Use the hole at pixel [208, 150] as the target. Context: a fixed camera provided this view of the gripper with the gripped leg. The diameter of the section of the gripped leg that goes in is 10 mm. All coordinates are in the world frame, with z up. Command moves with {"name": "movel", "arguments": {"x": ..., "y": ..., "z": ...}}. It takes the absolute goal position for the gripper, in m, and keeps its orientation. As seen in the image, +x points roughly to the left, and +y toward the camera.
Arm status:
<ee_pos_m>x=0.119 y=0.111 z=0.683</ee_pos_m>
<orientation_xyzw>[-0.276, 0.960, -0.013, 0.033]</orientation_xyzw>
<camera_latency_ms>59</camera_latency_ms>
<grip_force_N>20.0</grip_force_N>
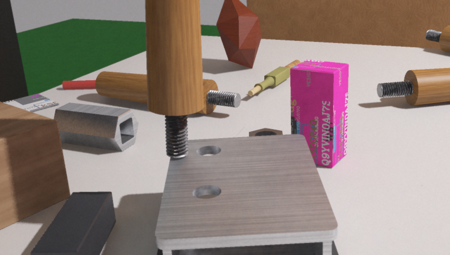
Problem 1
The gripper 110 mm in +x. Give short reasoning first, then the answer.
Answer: Now at x=0.119 y=0.111 z=0.683
Move by x=0.110 y=0.000 z=0.000
x: 0.119 + 0.110 = 0.229
y: 0.111 + 0.000 = 0.111
z: 0.683 + 0.000 = 0.683
Answer: {"name": "movel", "arguments": {"x": 0.229, "y": 0.111, "z": 0.683}}
